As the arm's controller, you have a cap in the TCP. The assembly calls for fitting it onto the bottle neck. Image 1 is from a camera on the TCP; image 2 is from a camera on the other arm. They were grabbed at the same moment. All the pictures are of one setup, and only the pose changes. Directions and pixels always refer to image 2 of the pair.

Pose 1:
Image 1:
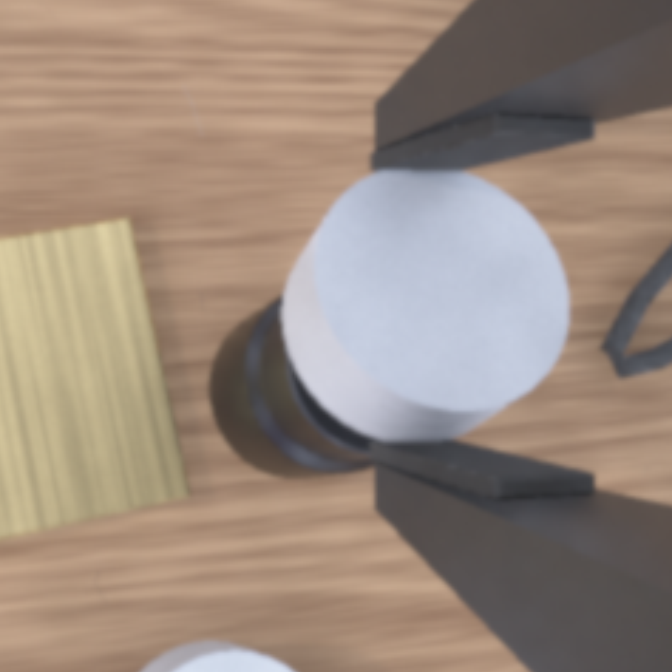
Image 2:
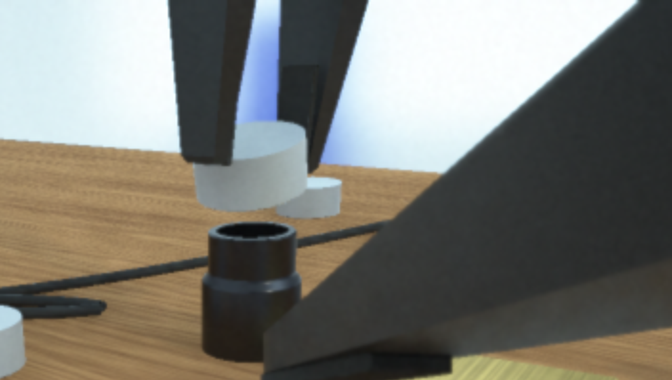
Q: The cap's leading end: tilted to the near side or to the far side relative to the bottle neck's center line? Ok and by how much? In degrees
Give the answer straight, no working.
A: far side, 10°

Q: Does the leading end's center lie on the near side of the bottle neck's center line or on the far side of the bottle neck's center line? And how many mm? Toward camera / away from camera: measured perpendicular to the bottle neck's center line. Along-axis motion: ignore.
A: near side, 3 mm

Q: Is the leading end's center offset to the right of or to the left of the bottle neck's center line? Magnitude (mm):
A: left, 1 mm

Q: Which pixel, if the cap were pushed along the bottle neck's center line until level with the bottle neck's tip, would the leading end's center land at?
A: [250, 232]

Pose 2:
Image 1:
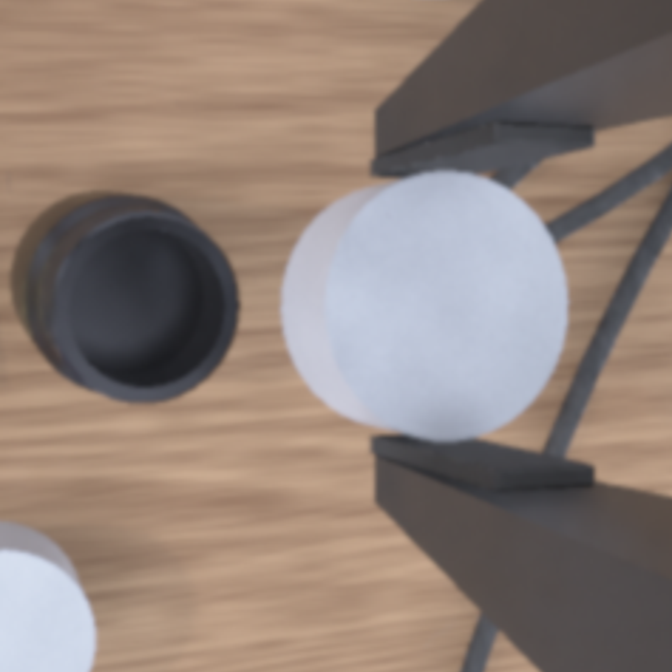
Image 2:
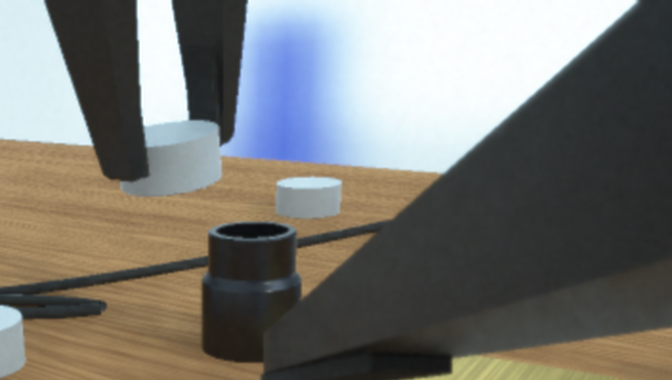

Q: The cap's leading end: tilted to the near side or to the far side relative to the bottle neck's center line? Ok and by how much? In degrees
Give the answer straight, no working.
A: far side, 5°

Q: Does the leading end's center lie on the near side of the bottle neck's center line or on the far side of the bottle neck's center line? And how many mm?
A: far side, 18 mm

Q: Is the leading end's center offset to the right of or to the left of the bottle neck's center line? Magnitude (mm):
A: left, 25 mm

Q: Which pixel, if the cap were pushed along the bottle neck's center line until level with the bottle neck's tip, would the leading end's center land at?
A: [171, 219]

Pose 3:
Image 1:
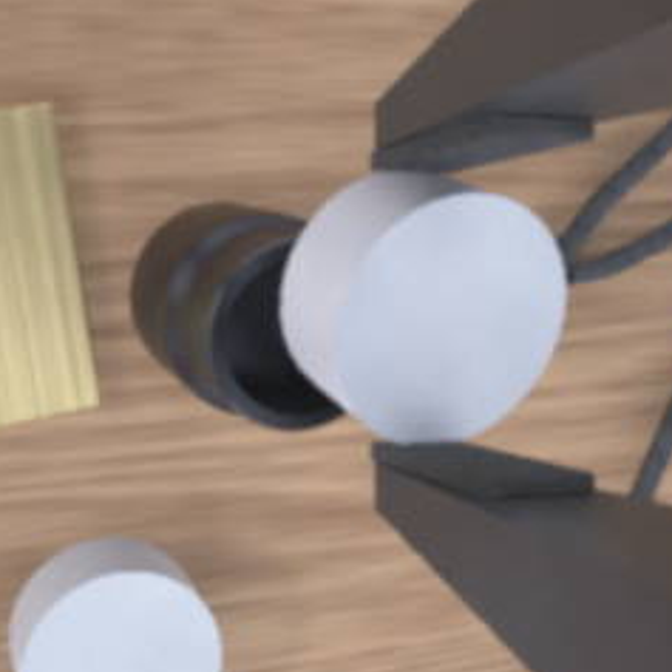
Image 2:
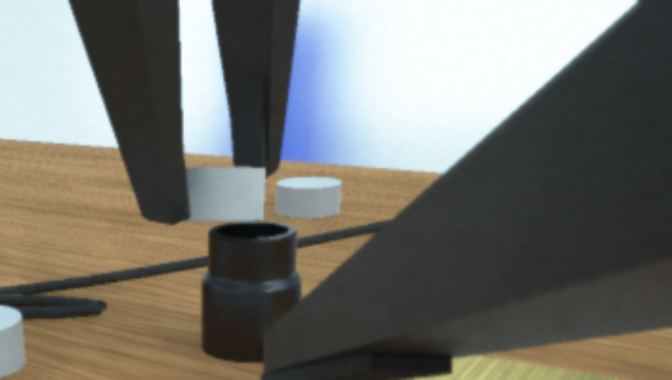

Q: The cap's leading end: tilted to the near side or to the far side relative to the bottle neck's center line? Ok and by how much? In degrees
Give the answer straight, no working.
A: near side, 10°

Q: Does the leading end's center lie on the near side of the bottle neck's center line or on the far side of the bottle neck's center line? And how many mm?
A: far side, 1 mm

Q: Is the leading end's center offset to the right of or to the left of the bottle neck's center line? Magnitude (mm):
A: left, 13 mm

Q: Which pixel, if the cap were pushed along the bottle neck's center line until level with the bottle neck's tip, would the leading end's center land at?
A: [209, 229]

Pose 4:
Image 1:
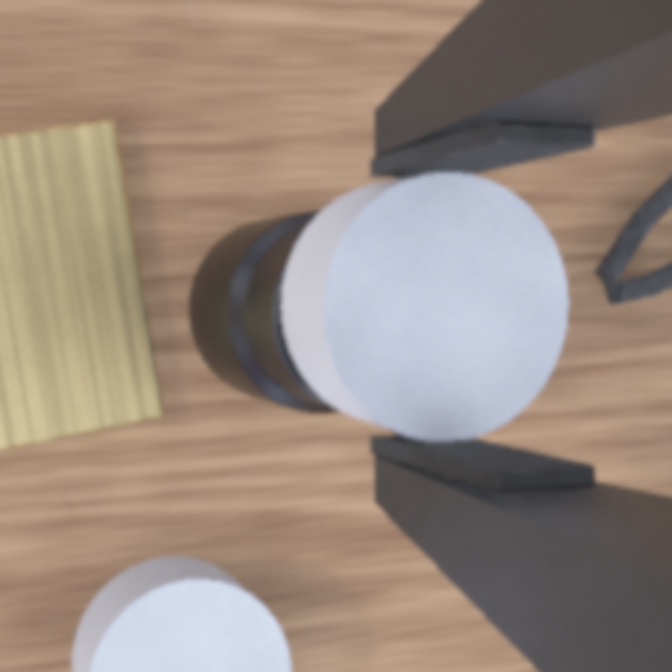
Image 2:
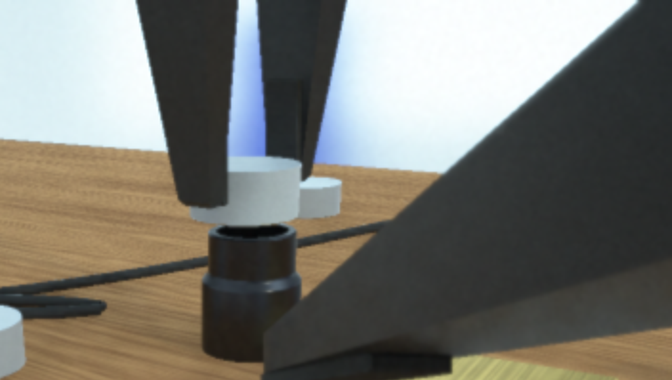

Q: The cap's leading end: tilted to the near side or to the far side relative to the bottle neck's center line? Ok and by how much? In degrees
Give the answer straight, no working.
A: near side, 1°

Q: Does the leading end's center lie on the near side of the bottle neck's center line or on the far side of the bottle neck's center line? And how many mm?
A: 0 mm

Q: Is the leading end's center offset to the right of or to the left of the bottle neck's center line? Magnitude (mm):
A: left, 3 mm

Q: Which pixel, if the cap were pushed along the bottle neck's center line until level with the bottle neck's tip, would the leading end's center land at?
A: [243, 230]
